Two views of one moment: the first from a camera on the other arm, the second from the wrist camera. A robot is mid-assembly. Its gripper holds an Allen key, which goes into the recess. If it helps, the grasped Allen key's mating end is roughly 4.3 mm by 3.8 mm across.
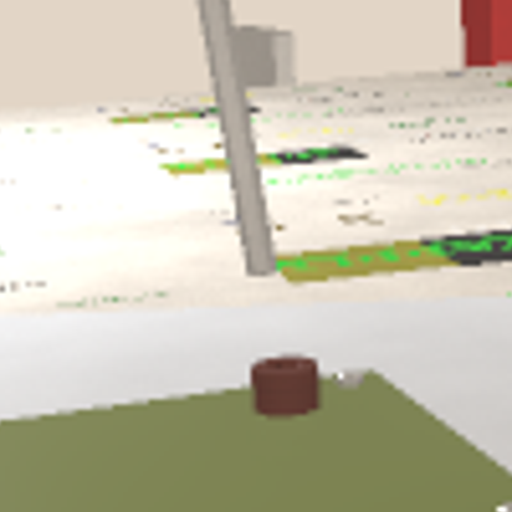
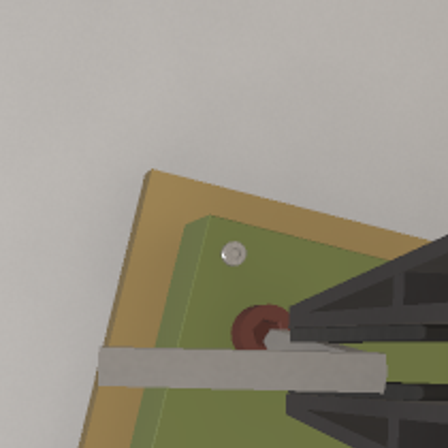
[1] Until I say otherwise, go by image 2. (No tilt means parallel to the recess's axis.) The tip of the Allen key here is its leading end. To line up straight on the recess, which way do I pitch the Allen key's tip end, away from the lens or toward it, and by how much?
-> Toward the lens, 10°
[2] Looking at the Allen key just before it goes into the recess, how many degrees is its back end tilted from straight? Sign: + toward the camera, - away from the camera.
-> +10°
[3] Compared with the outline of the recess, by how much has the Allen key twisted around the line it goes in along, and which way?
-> Anticlockwise, 13°.
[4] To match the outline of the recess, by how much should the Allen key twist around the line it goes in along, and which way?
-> Clockwise, 13°.
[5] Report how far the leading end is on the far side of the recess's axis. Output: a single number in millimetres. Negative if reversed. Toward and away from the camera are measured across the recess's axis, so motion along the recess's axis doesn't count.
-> -2.4
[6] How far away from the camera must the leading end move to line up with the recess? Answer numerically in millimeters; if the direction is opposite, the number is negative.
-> 2.4
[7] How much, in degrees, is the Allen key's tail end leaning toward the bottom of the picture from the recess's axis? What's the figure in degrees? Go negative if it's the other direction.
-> 2
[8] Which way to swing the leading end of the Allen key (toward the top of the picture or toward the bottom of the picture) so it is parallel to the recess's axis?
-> down
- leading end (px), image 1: (263, 275)
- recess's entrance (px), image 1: (284, 365)
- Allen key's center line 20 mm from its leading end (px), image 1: (236, 130)
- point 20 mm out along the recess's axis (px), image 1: (275, 224)
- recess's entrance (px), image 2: (268, 333)
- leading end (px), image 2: (277, 341)
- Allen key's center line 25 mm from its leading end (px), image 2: (297, 348)
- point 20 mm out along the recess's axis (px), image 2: (307, 333)
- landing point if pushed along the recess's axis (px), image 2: (254, 340)
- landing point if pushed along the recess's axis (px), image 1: (269, 363)
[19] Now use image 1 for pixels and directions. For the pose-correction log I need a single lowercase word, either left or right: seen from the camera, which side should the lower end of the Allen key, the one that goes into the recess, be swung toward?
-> left
